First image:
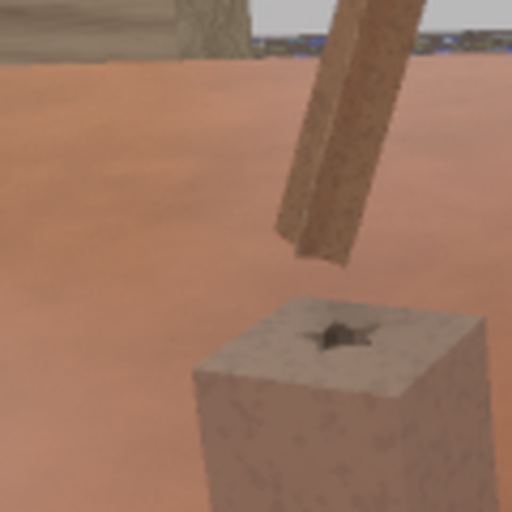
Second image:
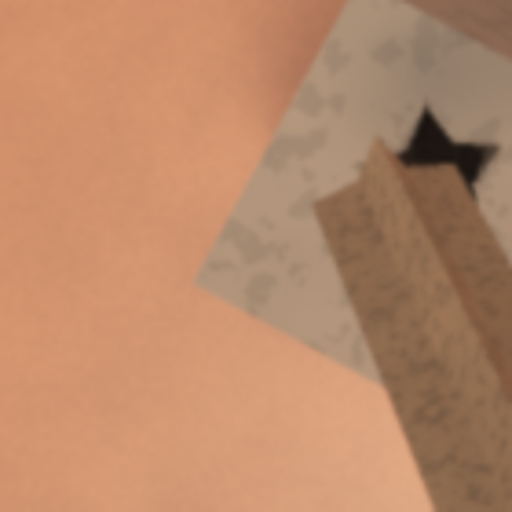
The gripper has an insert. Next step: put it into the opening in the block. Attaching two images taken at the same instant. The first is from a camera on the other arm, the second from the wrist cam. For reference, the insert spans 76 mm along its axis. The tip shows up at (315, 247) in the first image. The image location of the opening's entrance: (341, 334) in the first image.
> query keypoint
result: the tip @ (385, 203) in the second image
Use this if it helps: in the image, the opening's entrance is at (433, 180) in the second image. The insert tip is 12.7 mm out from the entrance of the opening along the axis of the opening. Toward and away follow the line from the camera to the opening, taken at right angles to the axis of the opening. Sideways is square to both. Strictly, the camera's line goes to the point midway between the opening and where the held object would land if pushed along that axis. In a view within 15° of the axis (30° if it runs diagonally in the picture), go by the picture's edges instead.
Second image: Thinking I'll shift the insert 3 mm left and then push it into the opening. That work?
No. That move goes the wrong way. Tilt the insert's tail end 21 degrees left, pivoting on its tip. Move the insert 3 mm right. Then slide it straight in.

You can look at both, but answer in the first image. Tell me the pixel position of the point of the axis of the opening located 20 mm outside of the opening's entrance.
(329, 198)

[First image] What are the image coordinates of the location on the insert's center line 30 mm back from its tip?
(371, 51)

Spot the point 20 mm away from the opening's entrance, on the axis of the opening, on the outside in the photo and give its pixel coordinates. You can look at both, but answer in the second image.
(405, 246)

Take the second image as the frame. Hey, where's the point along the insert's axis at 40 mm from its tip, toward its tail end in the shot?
(506, 458)

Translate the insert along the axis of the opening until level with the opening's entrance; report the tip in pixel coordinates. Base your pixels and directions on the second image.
(404, 164)

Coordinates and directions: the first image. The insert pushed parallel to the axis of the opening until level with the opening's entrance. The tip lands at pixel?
(323, 332)
